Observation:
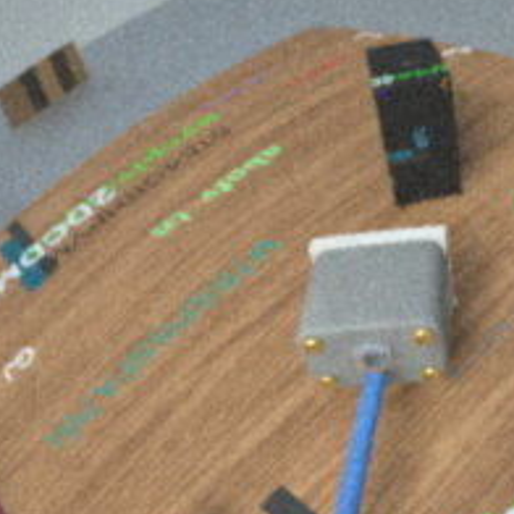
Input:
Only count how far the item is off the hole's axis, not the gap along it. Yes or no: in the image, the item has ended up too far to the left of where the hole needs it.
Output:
No
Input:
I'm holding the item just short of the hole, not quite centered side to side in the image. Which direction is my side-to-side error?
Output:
Rightward.
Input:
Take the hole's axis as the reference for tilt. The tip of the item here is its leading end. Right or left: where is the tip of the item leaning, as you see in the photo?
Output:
right
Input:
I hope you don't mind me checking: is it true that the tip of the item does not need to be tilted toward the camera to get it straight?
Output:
Yes
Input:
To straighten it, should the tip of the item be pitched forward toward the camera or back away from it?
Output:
The tip should be pitched back away from the camera.
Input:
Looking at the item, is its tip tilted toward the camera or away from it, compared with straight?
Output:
toward
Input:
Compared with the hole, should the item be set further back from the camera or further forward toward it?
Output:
Further forward
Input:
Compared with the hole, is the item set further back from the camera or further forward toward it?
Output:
Further back
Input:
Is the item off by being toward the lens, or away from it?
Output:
Away from the lens, 4.0 mm.
